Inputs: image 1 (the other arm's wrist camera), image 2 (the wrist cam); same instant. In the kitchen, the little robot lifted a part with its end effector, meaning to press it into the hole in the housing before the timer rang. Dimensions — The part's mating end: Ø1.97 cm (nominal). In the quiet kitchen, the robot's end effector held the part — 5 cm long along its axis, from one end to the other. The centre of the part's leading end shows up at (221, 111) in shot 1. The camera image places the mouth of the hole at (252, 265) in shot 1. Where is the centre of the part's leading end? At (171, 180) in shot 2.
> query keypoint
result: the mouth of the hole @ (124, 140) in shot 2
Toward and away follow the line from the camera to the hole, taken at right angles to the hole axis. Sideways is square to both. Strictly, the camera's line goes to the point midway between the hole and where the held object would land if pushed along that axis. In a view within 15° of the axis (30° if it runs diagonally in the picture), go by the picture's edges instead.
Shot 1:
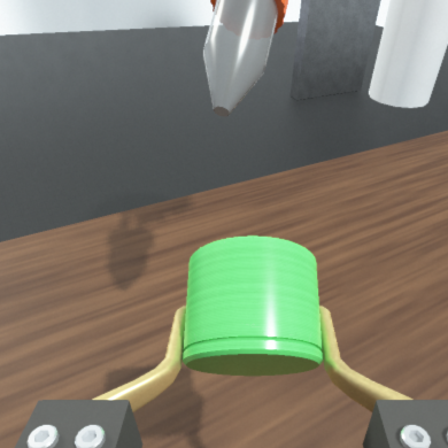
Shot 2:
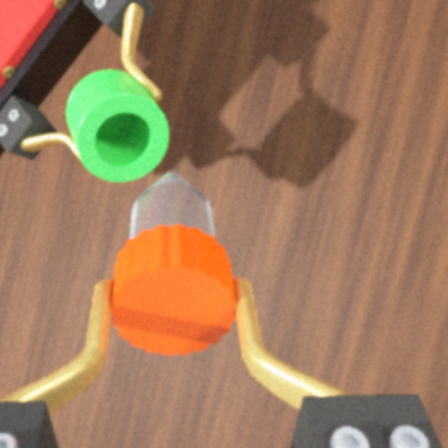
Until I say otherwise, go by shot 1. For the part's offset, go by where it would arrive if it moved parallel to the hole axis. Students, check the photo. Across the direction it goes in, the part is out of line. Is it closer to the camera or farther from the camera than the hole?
Closer
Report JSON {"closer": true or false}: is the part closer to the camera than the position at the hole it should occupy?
{"closer": true}
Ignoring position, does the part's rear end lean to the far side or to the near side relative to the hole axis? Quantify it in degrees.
Near side, 11.5°
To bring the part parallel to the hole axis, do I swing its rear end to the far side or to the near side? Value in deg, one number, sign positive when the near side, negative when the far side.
-11.5
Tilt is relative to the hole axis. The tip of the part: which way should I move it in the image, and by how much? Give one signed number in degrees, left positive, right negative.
-11.4°
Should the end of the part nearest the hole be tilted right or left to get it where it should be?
right
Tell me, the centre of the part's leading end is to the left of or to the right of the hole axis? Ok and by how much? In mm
Left, 9.6 mm
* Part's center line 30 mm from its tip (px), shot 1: (242, 28)
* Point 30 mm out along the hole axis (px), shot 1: (252, 172)
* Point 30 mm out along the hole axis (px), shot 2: (144, 181)
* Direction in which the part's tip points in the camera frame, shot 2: [-0.02, -0.63, 0.78]
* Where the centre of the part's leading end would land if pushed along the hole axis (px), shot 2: (131, 112)
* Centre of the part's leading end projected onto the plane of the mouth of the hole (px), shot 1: (215, 257)
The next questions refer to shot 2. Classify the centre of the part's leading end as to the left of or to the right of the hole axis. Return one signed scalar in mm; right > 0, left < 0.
6.9
